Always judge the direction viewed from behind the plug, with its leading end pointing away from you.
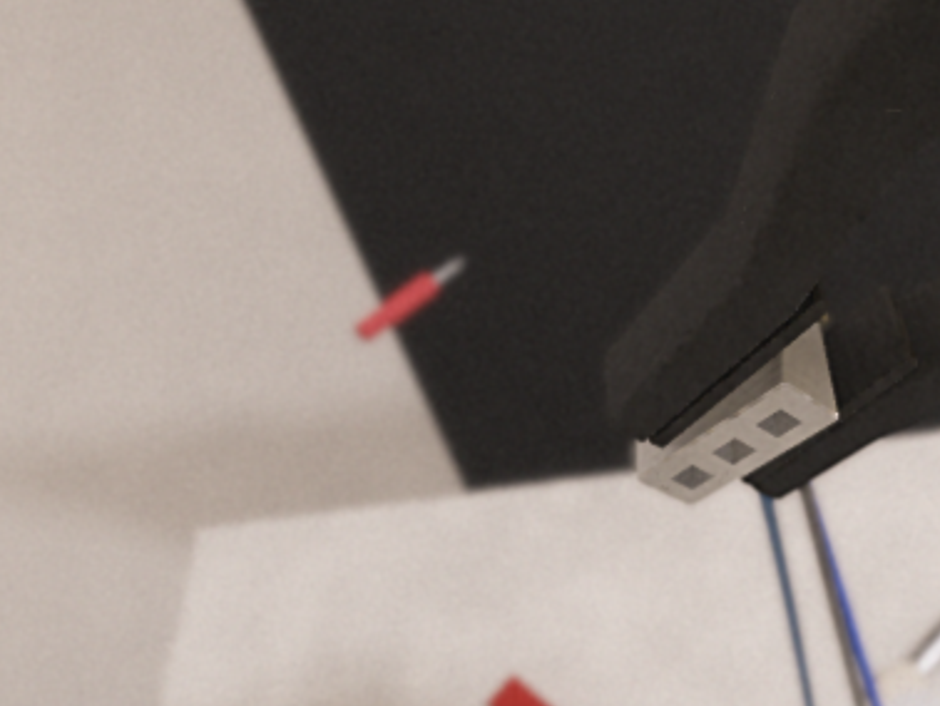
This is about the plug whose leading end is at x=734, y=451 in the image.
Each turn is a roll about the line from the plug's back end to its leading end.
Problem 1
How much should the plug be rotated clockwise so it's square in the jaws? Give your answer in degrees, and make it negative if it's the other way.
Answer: 5
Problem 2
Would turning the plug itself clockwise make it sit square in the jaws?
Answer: Yes
